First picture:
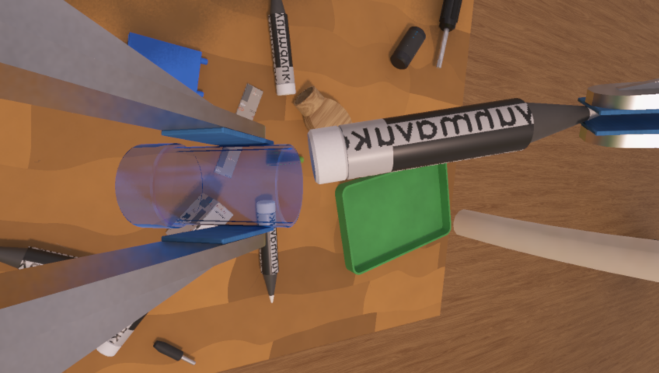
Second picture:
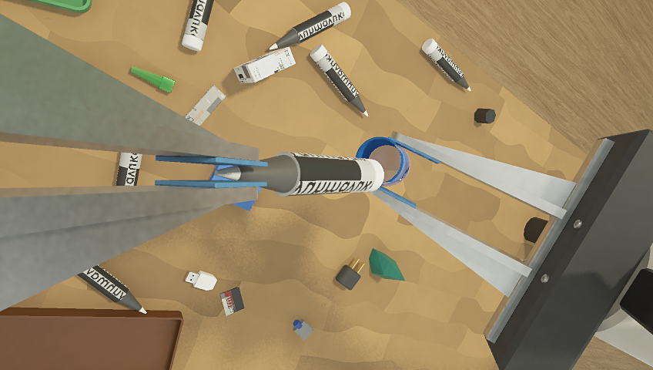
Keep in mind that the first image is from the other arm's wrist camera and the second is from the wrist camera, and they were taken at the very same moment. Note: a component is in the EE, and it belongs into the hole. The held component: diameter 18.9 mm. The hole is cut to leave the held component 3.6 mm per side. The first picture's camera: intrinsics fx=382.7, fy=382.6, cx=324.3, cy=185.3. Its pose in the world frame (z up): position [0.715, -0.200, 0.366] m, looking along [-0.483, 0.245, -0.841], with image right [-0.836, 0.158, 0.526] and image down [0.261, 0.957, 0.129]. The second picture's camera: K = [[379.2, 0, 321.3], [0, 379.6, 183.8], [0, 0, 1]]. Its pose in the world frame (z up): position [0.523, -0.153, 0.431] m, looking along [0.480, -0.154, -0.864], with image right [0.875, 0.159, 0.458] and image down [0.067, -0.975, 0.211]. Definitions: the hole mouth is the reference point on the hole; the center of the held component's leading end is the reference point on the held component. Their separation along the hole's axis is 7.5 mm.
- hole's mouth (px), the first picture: [291, 185]
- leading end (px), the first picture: [311, 157]
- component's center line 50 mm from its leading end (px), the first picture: [450, 135]
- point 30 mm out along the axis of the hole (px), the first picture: [377, 185]
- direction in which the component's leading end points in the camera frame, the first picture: [-0.98, 0.17, -0.09]
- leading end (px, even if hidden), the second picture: [370, 175]
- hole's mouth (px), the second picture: [378, 160]
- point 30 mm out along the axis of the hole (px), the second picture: [371, 158]
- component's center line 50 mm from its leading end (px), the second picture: [318, 174]
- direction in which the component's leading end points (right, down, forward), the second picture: [0.60, -0.01, 0.80]
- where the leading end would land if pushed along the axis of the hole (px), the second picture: [372, 175]
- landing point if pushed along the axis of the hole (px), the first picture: [290, 158]

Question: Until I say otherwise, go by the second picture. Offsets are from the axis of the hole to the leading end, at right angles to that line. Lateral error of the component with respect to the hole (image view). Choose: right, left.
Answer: Left

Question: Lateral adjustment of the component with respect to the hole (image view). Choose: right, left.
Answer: Right

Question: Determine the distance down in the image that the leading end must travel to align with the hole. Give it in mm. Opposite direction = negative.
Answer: -8.8

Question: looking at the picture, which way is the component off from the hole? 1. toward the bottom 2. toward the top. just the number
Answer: 1

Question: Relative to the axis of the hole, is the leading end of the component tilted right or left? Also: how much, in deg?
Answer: right, 21°

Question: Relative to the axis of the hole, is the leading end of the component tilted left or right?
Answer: right
